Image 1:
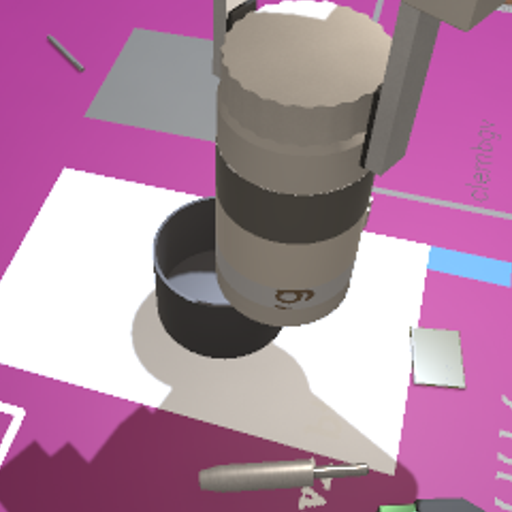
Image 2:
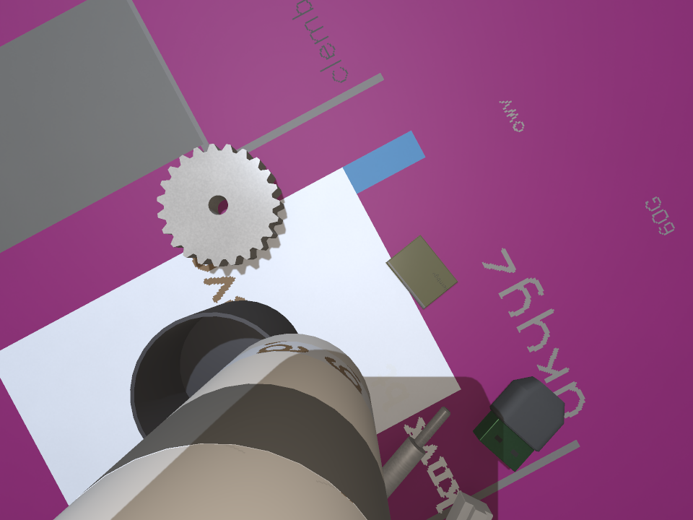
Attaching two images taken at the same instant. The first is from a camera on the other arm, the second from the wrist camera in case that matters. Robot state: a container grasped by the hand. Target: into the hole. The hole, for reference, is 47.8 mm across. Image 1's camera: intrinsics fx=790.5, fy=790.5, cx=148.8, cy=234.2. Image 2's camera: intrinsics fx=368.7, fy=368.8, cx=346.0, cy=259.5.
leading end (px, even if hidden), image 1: [282, 274]
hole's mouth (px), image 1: [223, 248]
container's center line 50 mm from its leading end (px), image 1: [294, 166]
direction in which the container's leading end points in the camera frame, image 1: [0.06, 0.64, 0.77]
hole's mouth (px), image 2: [211, 394]
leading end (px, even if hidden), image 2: [293, 409]
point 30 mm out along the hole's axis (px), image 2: [163, 443]
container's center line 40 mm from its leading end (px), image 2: [259, 505]
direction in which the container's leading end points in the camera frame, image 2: [0.00, 0.00, 1.00]
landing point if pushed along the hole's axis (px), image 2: [298, 395]
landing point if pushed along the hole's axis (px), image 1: [280, 292]

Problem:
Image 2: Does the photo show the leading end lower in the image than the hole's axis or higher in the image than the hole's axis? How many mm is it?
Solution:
lower, 0.4 mm

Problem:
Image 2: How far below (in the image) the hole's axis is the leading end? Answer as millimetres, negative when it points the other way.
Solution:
0.4

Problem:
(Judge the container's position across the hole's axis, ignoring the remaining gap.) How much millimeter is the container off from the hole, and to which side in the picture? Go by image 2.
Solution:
26.6 mm to the right

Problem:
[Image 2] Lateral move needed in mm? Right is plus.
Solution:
-26.6 mm
